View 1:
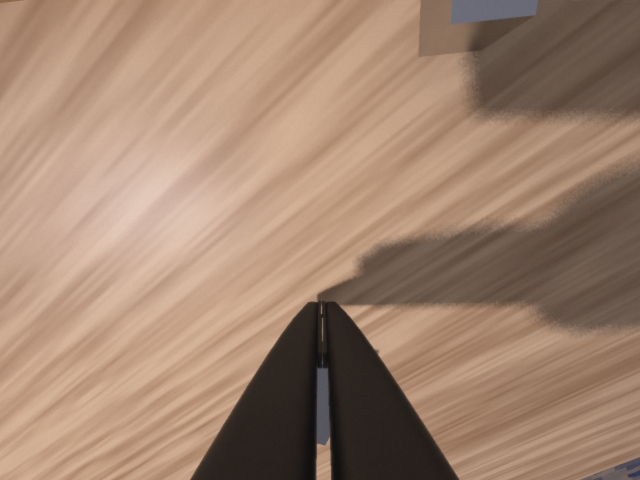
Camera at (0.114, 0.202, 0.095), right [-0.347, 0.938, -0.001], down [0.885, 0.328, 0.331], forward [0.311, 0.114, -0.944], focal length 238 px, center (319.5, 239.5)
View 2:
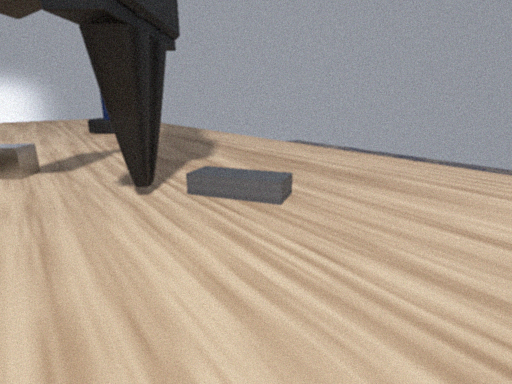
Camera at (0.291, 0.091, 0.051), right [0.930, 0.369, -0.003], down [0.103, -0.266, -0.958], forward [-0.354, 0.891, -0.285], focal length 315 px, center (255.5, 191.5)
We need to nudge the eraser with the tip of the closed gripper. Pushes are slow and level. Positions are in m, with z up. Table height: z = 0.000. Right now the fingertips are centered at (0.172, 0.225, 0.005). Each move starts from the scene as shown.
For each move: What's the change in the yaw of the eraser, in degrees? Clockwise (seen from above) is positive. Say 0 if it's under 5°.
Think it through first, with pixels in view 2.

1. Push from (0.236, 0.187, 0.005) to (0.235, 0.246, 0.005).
Center of mass: (239, 183)
Path: (212, 225) to (264, 185)
Looking along the push, its line passes 0.014 m right of the center of mass.
Pushing on the right turns it counterclockwise.
Answer: -38

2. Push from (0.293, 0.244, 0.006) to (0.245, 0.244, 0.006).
Center of mass: (239, 183)
Path: (379, 197) to (281, 187)
The line of the push goes through the center of mass.
That leaves almost no lever to turn it.
Answer: 0

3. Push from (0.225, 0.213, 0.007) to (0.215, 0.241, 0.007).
Center of mass: (239, 183)
Path: (220, 198) to (227, 182)
Looking along the push, its line passes 0.007 m left of the center of mass.
Pushing on the left turns it clockwise.
Answer: 29

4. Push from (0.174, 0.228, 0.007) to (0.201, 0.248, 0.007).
Center of mass: (239, 183)
Path: (151, 180) to (210, 176)
Looking along the push, its line passes 0.016 m left of the center of mass.
Pushing on the left turns it clockwise.
Answer: 8

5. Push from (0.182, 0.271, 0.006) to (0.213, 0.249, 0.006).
Center of mass: (239, 183)
Path: (203, 168) to (230, 179)
The line of the push goes through the center of mass.
The fingertip meets that side 54° from head-on, so it slides along it, and the force ends up right of the center of mass.
That turns it counterclockwise.
Answer: -22
